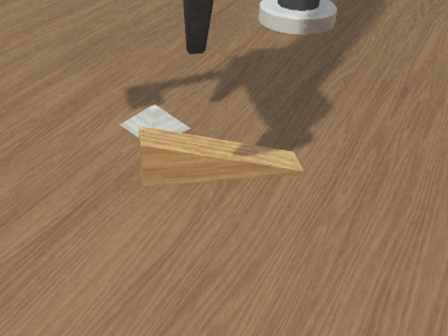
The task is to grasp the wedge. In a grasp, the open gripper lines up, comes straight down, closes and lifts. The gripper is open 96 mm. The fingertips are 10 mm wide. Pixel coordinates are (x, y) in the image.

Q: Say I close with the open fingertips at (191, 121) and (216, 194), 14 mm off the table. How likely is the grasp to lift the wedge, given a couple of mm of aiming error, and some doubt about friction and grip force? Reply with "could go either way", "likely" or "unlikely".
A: likely
